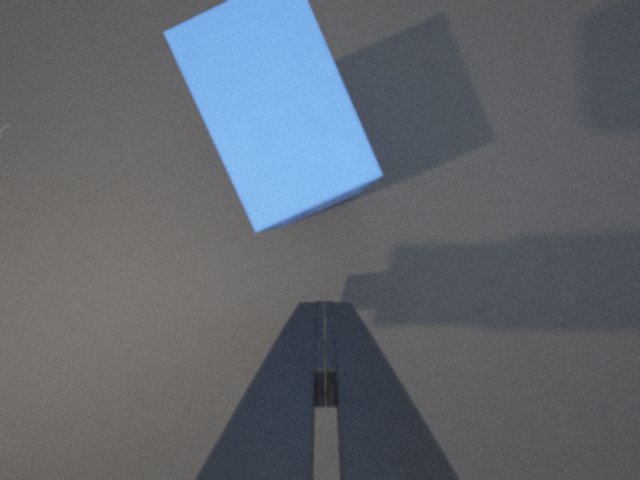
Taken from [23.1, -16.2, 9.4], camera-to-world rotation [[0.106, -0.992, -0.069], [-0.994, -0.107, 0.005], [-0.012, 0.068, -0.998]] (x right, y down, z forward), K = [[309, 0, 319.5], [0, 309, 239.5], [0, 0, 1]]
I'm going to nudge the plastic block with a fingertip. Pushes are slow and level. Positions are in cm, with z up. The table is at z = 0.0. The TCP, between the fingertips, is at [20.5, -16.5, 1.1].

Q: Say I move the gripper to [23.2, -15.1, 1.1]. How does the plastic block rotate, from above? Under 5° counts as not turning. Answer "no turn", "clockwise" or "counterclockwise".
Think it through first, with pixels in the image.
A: The push goes from [324, 316] to [284, 211].
In the image, it goes mostly up.
The center of mass is at [287, 134]. Projected to the push's height, it's at [290, 142].
The push's line passes left of the center of mass.
Pushing up, left of the center of mass, turns it clockwise.
Answer: clockwise

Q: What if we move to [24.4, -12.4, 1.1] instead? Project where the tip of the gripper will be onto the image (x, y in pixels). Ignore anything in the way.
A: [186, 156]
